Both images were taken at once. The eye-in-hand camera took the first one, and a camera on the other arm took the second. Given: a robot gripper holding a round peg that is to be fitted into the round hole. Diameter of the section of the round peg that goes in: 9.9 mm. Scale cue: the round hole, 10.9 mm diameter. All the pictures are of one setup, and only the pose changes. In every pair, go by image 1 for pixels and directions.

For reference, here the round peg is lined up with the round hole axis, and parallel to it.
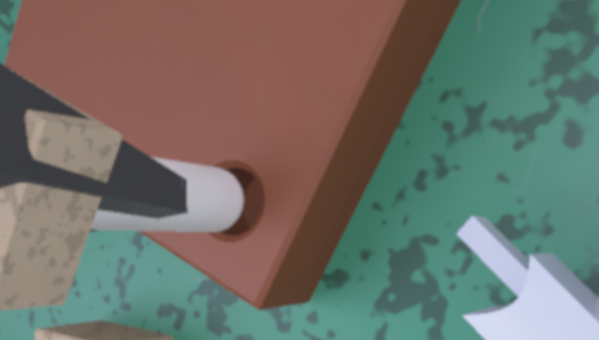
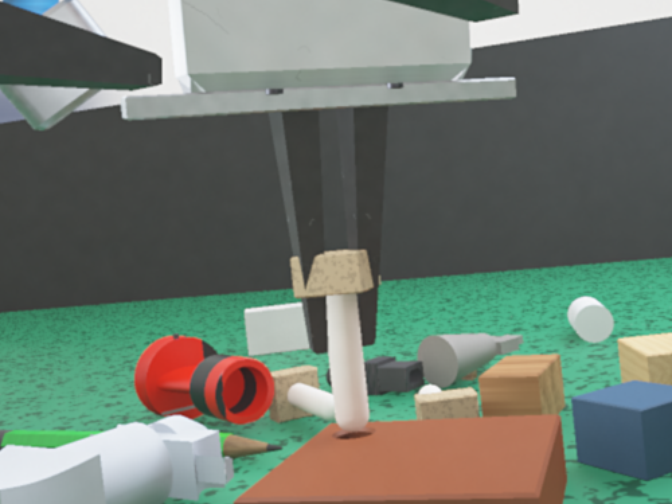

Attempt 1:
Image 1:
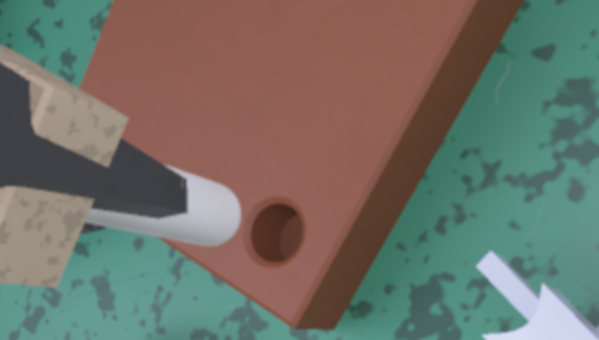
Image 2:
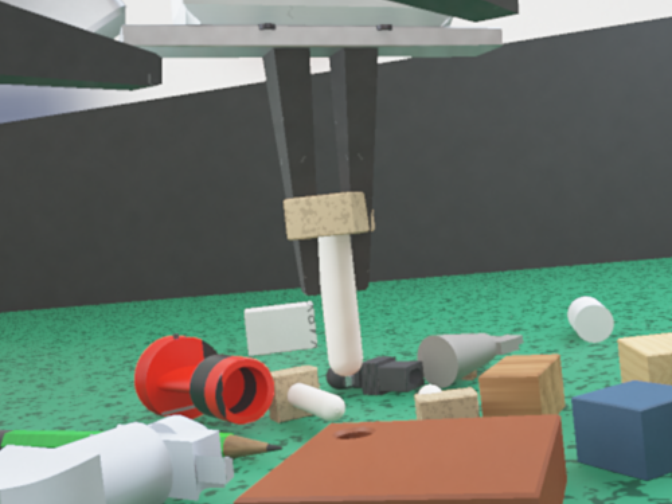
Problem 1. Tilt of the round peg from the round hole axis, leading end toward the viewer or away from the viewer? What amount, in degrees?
0 deg

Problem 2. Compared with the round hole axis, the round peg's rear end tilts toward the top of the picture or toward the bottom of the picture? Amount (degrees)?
0 deg
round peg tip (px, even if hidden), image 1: [225, 218]

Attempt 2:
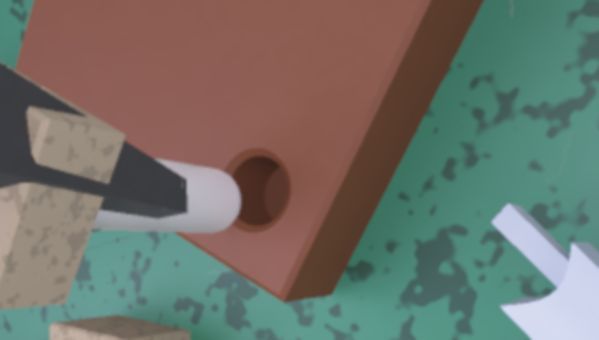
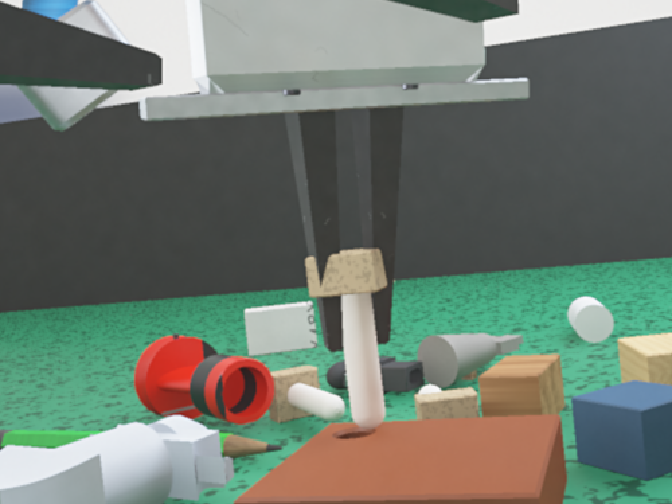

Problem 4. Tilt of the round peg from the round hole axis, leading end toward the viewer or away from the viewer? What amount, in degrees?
away, 1 deg

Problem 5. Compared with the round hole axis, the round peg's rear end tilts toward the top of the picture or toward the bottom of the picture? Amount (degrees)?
0 deg
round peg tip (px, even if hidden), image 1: [225, 202]
